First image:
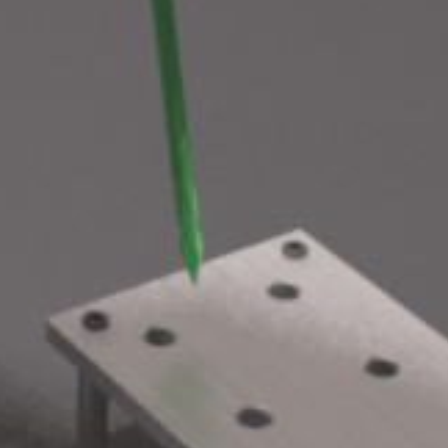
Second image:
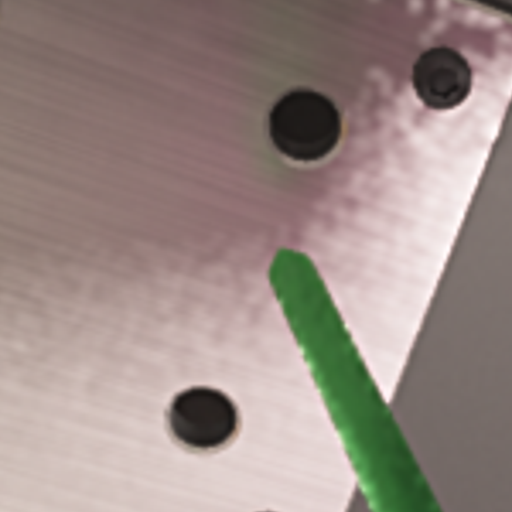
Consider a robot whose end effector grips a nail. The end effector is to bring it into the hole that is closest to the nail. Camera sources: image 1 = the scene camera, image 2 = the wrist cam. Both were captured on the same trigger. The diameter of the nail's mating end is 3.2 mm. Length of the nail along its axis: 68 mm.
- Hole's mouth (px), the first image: (159, 335)
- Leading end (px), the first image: (195, 284)
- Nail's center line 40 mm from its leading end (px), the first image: (168, 50)
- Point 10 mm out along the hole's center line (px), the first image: (162, 280)
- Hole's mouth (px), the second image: (305, 128)
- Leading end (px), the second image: (281, 250)
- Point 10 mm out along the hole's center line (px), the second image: (308, 176)
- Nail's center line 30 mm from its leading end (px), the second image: (367, 429)
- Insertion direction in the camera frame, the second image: [-0.13, -0.54, 0.83]
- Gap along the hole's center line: 7 mm
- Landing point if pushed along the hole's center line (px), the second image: (280, 214)
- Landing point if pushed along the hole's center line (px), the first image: (193, 321)
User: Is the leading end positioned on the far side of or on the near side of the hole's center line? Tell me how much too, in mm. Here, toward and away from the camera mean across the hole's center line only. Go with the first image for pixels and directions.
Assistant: Far side, 4 mm
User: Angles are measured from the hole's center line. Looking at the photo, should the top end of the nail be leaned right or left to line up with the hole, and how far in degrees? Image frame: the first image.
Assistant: Right, 8.3°
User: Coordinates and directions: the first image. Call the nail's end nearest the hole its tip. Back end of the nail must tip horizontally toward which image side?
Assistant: Right
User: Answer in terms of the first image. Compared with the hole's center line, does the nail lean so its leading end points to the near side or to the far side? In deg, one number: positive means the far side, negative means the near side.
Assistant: -2.6
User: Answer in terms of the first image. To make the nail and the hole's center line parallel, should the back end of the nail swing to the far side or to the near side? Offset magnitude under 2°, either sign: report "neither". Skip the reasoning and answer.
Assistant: Near side
